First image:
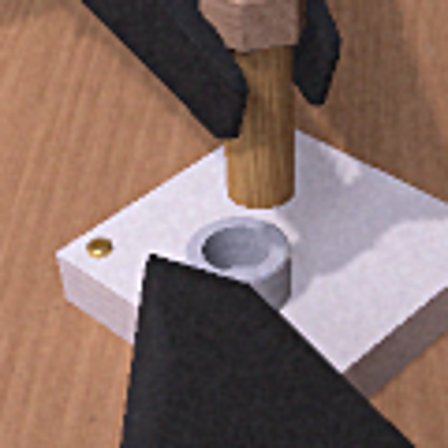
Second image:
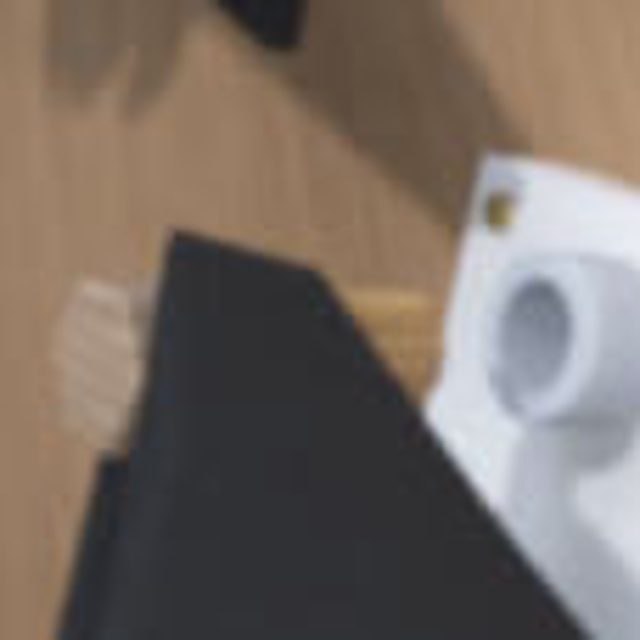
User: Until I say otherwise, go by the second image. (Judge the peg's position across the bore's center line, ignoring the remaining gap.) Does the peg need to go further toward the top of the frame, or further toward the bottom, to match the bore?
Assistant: Further toward the top
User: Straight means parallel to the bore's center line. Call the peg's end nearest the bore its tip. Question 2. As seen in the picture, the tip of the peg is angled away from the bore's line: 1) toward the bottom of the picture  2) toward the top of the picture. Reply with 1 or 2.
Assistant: 2
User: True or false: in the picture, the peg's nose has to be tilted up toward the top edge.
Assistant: False
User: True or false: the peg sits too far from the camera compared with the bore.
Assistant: True
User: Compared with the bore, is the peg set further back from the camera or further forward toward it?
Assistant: Further back
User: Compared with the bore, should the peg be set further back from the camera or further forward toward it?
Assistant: Further forward
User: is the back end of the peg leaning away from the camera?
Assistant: no
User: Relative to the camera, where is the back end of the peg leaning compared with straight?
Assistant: Toward the camera
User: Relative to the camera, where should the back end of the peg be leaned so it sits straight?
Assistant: Away from the camera
